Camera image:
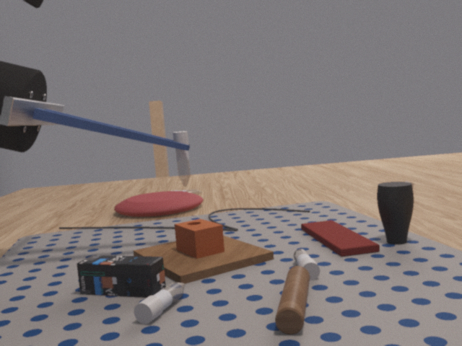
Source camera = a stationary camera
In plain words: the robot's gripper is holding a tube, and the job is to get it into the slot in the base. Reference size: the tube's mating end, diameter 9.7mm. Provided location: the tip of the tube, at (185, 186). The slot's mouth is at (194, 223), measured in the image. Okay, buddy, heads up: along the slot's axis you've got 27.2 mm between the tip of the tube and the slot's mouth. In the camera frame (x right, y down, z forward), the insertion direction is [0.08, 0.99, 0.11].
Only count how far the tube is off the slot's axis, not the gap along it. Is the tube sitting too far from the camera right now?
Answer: Yes
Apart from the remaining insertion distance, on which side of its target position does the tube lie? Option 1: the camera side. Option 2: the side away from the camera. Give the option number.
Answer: 2
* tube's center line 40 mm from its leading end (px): (180, 136)
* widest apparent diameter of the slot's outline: 14 px
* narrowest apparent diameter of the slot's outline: 3 px
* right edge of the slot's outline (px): (200, 222)
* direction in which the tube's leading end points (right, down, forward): [0.09, 0.99, 0.13]
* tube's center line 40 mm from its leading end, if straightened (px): (181, 136)
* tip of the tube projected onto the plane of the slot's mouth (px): (188, 219)
